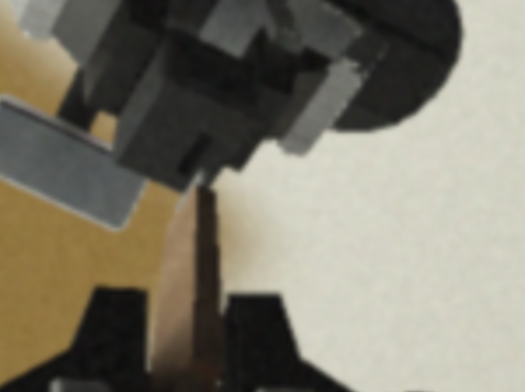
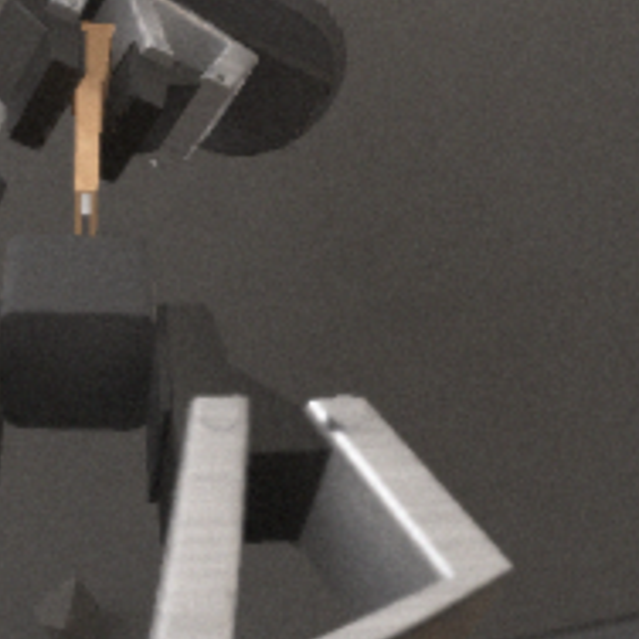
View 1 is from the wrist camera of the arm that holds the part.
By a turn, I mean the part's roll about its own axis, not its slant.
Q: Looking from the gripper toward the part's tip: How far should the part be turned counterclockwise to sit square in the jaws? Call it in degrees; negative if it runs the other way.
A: 26
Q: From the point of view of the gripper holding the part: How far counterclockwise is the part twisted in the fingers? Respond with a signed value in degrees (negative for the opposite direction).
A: -26
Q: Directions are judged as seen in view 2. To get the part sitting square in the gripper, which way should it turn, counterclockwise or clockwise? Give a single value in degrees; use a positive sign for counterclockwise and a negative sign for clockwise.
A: -26
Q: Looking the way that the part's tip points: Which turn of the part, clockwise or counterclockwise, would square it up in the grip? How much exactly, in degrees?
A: 26 degrees counterclockwise
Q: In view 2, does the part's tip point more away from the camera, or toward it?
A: toward
